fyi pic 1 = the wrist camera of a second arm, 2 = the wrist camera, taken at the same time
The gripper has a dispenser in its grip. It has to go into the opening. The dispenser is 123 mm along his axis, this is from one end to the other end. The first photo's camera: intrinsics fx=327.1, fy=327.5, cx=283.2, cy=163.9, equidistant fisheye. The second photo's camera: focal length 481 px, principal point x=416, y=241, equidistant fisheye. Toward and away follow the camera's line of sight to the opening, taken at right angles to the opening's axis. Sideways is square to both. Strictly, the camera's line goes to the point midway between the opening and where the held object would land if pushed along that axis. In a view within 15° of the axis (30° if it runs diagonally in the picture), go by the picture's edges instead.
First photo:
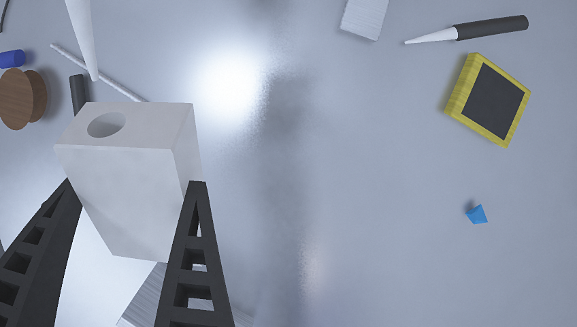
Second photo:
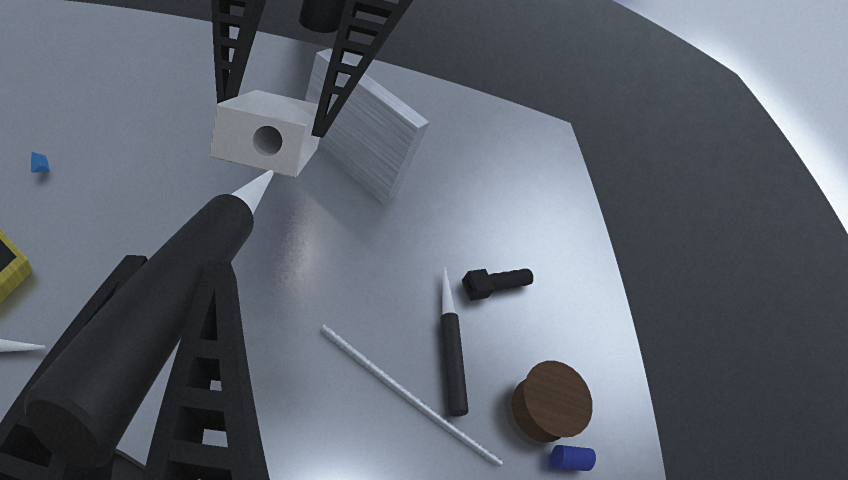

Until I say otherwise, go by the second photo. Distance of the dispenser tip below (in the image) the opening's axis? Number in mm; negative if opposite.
10

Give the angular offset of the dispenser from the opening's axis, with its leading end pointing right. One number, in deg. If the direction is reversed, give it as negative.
0.1

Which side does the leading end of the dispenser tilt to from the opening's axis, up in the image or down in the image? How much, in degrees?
0.0°
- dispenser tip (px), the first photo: x=95, y=79
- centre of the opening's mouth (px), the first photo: x=106, y=124
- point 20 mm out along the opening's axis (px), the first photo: x=86, y=55
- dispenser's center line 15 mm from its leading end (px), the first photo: x=83, y=28
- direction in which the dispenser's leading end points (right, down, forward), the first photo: [-0.06, 0.72, 0.69]
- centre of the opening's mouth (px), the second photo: x=267, y=141
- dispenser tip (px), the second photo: x=270, y=172
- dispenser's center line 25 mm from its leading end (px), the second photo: x=250, y=194
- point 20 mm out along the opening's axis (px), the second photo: x=251, y=153
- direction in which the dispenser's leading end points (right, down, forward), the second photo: [-0.05, -0.39, 0.92]
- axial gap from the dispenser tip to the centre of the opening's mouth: 9 mm
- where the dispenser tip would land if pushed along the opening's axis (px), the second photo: x=276, y=166
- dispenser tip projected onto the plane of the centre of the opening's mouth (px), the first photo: x=103, y=106
